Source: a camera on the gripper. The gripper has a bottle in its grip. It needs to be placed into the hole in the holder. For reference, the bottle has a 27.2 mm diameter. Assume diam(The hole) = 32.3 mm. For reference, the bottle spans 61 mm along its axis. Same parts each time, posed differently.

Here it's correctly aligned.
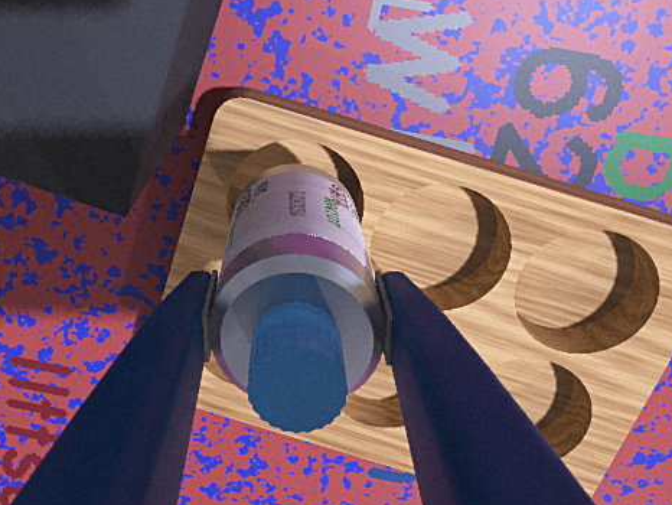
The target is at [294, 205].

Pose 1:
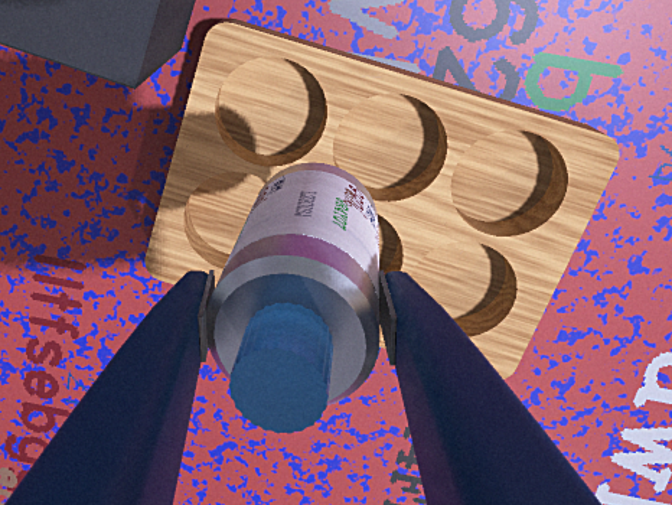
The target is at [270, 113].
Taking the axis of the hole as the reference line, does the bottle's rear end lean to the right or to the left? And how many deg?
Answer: 7° left
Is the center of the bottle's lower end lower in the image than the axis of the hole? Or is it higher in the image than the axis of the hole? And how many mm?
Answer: 12.3 mm lower
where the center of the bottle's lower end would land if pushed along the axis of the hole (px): [309, 155]
